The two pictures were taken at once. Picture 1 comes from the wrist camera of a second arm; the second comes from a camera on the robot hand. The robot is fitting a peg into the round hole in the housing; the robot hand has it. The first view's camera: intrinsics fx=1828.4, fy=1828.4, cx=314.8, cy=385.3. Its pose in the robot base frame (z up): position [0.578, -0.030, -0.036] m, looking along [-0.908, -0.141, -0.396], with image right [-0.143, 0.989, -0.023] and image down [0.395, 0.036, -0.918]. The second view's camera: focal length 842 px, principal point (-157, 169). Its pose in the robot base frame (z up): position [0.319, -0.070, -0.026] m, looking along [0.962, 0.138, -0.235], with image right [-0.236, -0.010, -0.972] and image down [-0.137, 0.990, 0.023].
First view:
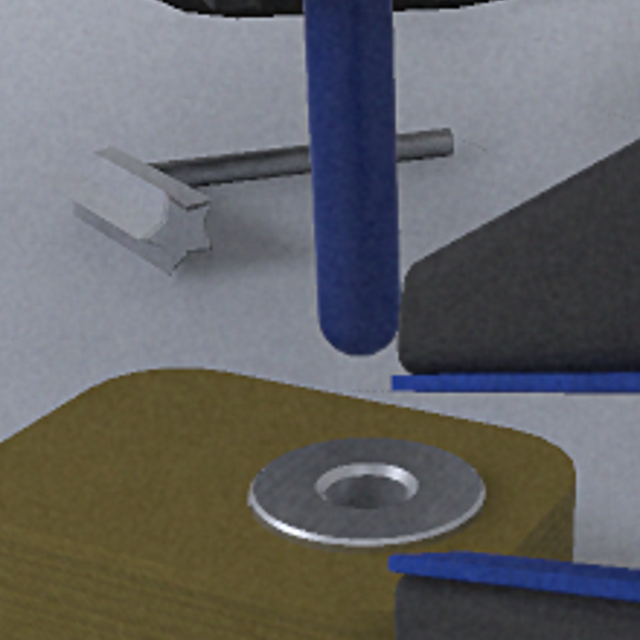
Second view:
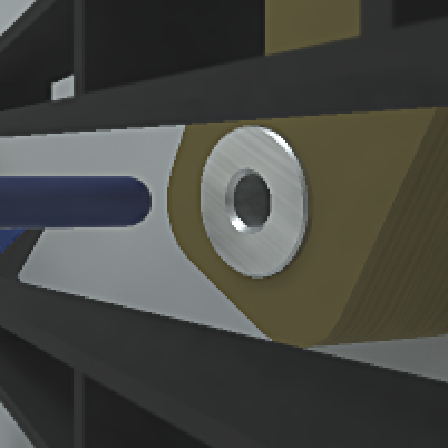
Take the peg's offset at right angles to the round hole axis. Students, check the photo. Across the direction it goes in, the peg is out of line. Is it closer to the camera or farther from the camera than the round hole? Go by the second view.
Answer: Farther
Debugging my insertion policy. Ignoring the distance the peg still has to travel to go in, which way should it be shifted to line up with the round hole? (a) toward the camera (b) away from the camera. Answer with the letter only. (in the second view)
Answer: a
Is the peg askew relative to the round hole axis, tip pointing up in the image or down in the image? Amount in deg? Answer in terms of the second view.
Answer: 1 degree down
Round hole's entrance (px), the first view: (366, 485)
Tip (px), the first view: (361, 353)
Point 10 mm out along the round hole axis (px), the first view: (365, 388)
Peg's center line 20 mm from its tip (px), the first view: (352, 136)
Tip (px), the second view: (146, 201)
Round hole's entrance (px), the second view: (247, 201)
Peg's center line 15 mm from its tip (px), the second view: (53, 201)
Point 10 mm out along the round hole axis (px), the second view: (187, 203)
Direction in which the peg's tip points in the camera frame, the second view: [0.97, 0.00, 0.24]
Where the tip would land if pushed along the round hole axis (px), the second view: (233, 197)
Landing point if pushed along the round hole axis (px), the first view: (363, 499)
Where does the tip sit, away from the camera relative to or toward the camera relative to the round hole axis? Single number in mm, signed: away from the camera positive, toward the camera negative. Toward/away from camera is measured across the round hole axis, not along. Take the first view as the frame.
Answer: -2.9
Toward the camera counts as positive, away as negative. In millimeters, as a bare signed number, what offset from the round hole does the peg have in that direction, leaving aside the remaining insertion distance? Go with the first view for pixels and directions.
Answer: 2.9
